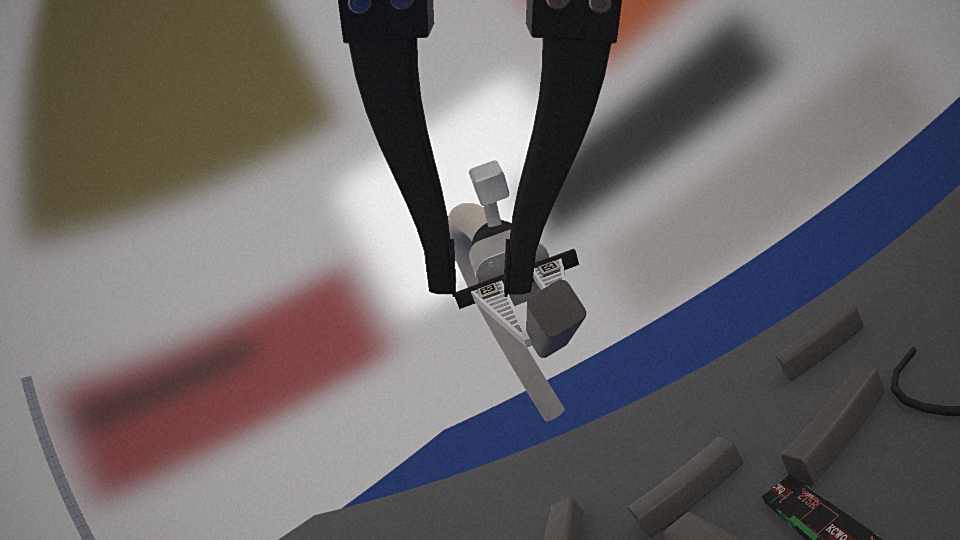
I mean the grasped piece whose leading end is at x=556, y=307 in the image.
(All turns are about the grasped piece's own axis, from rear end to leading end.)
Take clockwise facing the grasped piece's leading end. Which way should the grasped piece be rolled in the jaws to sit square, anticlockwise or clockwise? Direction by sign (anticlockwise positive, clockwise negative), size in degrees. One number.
-10
